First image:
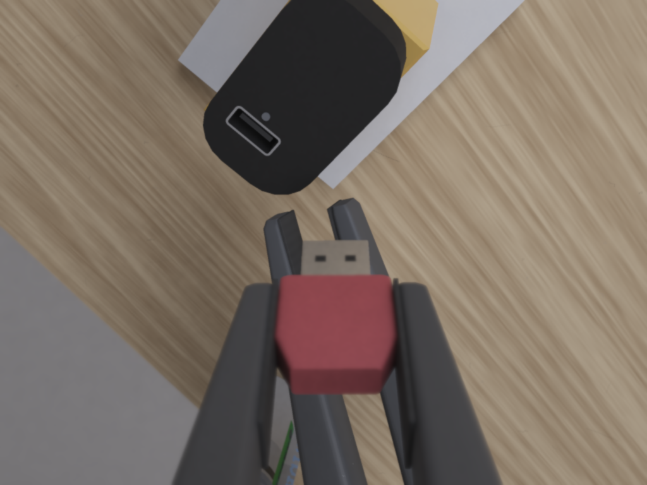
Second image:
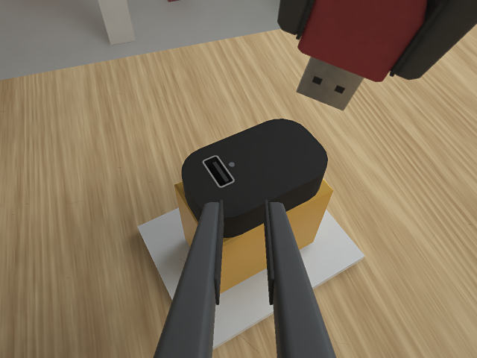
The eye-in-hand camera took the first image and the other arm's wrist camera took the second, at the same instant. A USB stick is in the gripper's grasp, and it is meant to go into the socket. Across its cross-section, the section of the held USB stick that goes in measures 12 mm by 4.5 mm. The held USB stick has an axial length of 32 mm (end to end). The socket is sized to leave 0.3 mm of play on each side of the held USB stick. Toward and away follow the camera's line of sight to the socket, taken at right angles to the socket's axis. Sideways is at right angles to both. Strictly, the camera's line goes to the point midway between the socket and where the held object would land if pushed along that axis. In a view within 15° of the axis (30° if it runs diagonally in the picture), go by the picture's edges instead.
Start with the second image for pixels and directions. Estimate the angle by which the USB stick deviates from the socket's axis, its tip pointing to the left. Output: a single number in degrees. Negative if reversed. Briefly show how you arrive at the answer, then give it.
Tip at (321, 95)
20 mm back along its center line: (358, 24)
If it were straight, that would be at (342, 15)
The difference has a component of 16.7 px to the right
At about 5.28 px/mm, that's 16.7 / 5.28 = 3.2 mm
Its tail end leans asin(3.2 / 20) = 9° that way, so its tip points to the left
Answer: +9
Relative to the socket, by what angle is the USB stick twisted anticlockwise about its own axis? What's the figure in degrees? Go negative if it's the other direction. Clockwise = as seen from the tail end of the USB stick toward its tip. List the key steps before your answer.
Across its tip, its midline runs from (297, 86) to (345, 105)
Matched to the socket, that would run from (307, 78) to (336, 114)
So it's rolled about 40° anticlockwise
Answer: +40
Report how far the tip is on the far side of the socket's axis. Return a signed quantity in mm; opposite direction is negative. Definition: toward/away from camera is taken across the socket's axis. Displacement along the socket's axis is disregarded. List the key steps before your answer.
The second image: tip at (321, 95), socket at (218, 171)
The first image: tip at (335, 249), socket at (253, 131)
Let g be the gap along the axis, d the offset away from the second image's camera, and s the offset to the right in the second image
s ≈ 26.9 mm
In the second image it looks 16.8 mm out along the axis: 0.61 g + 0.78 d - 0.13 s = 16.8
In the first image it looks 9.2 mm out along the axis: 0.48 g - 0.58 d - 0.65 s = 9.2
Solving: g = 44.7 mm, d = -9.0 mm
Answer: -9.0
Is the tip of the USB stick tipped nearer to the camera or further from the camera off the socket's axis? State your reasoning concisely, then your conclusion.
Tip at (321, 95)
20 mm back along its center line: (358, 24)
If it were straight, that would be at (342, 15)
The difference has a component of 5.5 px nearer to the camera
At about 2.89 px/mm, that's 5.5 / 2.89 = 1.9 mm
Its tail end leans asin(1.9 / 20) = 5° that way, so its tip points further from the camera
Answer: Further
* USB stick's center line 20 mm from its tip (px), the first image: (335, 323)
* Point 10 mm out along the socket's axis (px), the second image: (217, 152)
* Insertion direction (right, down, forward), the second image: [-0.02, 0.59, 0.81]
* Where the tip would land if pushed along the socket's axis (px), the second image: (295, 199)
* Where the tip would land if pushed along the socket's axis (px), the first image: (367, 147)
